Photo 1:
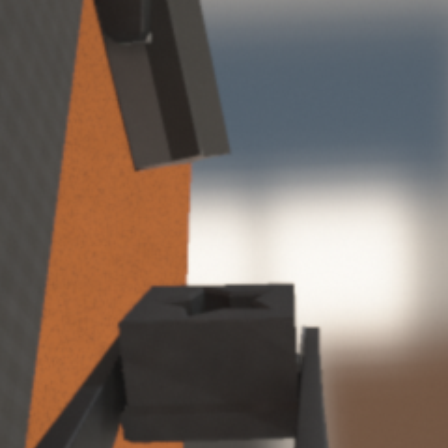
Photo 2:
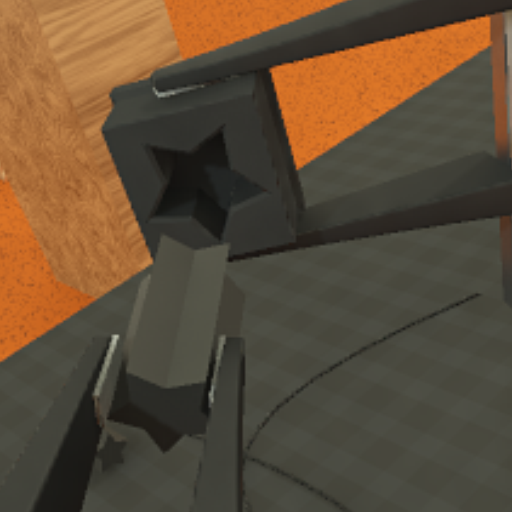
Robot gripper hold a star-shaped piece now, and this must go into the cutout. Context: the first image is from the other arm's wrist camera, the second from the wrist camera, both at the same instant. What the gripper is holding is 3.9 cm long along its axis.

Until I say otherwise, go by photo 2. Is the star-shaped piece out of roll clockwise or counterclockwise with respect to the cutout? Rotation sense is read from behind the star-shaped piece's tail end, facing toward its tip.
Clockwise

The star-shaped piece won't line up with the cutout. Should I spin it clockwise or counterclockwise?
Spin it 22° counterclockwise.

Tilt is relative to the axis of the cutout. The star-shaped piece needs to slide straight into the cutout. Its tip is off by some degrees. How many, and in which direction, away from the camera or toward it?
10 degrees, toward the camera.

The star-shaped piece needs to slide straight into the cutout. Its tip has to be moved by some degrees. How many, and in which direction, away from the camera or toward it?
10 degrees, away from the camera.

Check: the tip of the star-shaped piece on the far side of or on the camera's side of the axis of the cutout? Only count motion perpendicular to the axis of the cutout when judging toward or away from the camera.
Far side

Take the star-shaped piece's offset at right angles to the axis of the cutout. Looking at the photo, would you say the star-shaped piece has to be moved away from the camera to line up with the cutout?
No
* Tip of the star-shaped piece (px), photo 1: [178, 162]
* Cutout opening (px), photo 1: [215, 299]
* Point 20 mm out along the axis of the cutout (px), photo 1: [209, 210]
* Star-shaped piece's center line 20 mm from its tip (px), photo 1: [155, 60]
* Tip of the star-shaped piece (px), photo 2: [194, 274]
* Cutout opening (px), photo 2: [201, 188]
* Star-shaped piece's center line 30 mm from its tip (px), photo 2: [172, 378]
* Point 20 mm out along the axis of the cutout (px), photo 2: [191, 227]
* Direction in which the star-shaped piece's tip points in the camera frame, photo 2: [0.04, -0.73, 0.68]
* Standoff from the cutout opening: 30.0 mm
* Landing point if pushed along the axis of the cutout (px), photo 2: [209, 212]
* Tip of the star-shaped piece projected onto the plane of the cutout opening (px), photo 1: [190, 300]

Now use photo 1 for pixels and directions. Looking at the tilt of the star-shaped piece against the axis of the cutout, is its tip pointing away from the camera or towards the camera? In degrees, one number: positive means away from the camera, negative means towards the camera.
-5

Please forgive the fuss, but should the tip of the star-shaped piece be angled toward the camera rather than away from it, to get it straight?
No

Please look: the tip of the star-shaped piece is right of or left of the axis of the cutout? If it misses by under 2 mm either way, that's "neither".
Left
